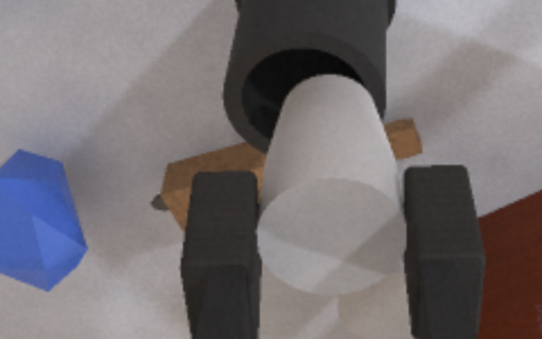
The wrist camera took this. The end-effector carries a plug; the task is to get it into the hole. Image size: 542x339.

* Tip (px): x=328, y=114
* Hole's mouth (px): x=304, y=100
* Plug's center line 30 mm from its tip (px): x=331, y=223
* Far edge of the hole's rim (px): x=300, y=149
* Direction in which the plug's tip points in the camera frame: [-0.08, -0.64, 0.76]
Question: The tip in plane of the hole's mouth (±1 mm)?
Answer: Yes
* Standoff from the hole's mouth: 0.9 mm
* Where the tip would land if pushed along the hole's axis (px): x=329, y=111
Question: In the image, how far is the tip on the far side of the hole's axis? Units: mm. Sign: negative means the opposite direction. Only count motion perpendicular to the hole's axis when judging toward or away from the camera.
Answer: +1.9
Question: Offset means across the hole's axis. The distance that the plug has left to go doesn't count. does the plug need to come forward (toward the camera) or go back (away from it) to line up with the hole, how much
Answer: forward, 1.9 mm
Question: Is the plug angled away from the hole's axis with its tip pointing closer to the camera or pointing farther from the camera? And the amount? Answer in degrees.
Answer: Farther, 5°
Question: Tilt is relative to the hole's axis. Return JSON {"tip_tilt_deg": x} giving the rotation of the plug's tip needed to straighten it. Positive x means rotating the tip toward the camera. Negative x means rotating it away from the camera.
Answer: {"tip_tilt_deg": 5}
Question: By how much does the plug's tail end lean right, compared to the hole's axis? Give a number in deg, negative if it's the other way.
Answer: +3
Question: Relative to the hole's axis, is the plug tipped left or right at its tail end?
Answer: Right
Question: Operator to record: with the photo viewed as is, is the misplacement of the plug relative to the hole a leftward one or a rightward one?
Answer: Rightward
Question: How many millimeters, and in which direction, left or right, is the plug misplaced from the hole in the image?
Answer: 4.4 mm, right
